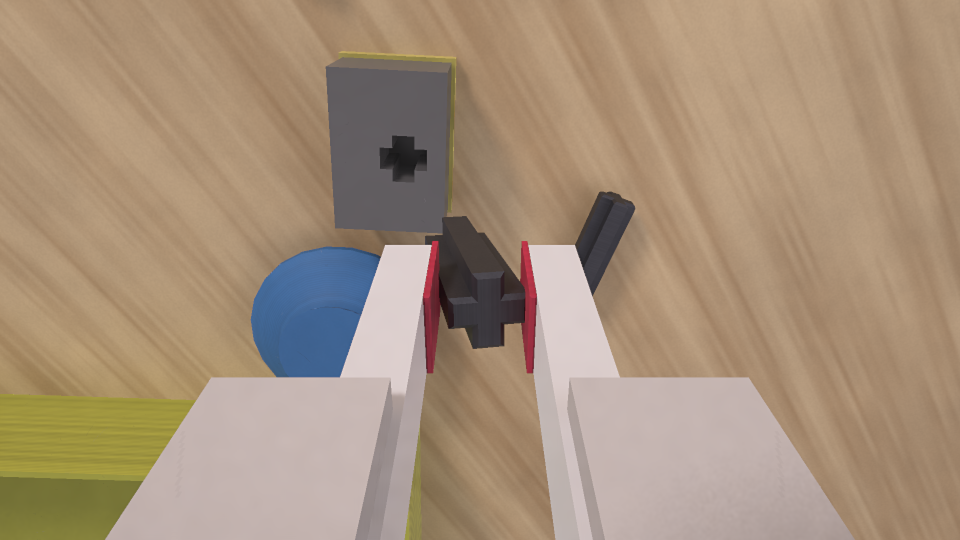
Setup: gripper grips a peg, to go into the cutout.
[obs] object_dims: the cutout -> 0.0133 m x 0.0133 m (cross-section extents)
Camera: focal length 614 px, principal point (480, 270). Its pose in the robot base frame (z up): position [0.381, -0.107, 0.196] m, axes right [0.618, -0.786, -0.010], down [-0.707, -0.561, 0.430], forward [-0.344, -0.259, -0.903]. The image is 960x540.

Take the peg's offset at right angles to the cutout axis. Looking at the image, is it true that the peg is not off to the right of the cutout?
No
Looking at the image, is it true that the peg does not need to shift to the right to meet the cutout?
Yes
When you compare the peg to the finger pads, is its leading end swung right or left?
left
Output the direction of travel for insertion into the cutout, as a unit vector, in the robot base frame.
[0.00, 0.00, -1.00]
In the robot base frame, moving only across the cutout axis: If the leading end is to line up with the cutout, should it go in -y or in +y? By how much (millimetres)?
+y, 14.8 mm
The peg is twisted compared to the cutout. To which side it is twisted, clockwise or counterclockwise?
Counterclockwise
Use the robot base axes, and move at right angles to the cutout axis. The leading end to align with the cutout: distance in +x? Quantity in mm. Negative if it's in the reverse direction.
-8.8
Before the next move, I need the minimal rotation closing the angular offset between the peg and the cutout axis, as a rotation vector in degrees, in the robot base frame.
[-4, -12, 0]
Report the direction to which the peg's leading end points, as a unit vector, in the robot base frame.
[-0.21, 0.07, -0.97]
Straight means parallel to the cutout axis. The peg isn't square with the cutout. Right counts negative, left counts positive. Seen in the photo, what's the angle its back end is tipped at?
-8°
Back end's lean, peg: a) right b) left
a
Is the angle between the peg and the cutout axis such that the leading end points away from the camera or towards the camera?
away
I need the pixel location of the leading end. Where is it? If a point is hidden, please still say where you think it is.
(454, 244)
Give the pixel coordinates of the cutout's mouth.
(403, 159)
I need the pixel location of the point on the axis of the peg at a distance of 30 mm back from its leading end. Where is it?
(481, 296)
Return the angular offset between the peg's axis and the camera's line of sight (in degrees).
18°
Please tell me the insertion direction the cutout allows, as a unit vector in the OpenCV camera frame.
[0.01, -0.43, 0.90]
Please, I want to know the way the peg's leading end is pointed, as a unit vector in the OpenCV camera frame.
[-0.18, -0.31, 0.93]
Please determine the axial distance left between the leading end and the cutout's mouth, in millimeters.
55.7 mm
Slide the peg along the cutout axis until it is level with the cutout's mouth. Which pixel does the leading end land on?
(463, 167)
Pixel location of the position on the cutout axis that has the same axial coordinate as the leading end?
(369, 233)
